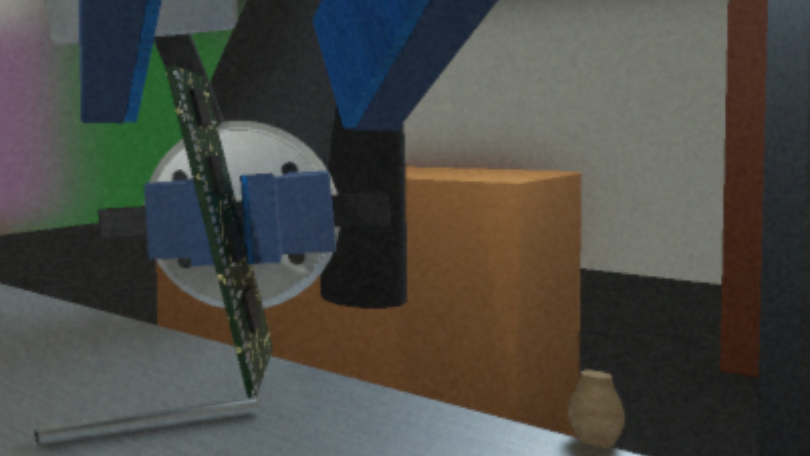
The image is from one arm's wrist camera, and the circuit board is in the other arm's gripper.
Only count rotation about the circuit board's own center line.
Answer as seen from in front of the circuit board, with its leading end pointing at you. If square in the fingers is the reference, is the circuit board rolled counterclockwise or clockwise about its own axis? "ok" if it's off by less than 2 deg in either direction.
counterclockwise
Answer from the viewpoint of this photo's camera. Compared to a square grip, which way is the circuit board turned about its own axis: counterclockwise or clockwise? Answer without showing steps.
counterclockwise
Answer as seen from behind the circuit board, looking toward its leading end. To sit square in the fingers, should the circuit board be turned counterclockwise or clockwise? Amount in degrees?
counterclockwise, 9 deg
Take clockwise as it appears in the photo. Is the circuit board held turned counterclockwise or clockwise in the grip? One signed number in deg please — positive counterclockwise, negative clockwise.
+9
